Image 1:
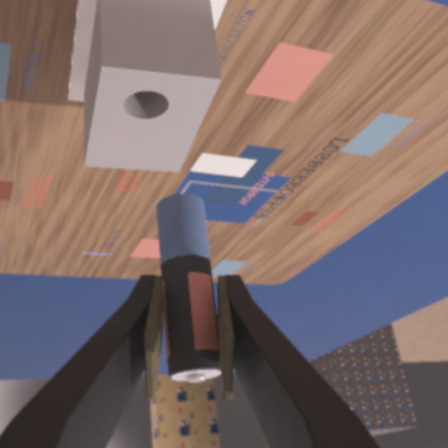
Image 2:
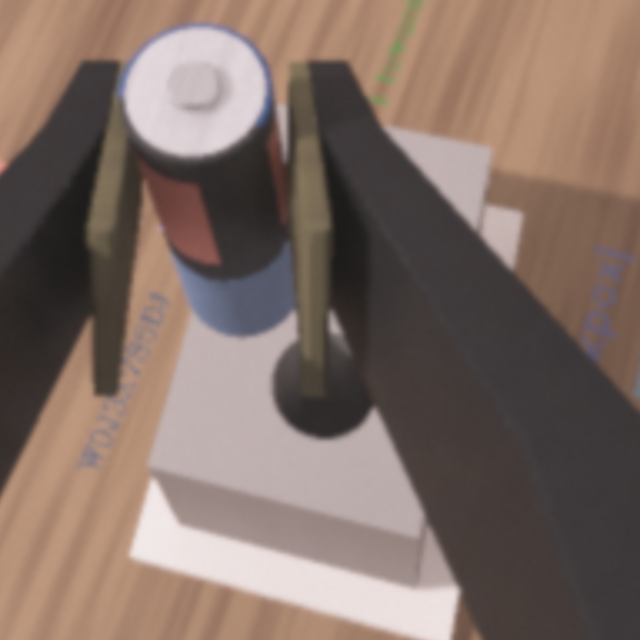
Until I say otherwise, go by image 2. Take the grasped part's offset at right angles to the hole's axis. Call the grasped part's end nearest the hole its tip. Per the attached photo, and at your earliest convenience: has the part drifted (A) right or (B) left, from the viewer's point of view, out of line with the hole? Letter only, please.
B
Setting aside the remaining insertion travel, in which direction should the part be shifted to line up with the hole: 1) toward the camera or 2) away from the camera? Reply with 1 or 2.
1
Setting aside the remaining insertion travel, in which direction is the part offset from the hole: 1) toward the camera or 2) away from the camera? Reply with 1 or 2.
2
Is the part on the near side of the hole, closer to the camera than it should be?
No
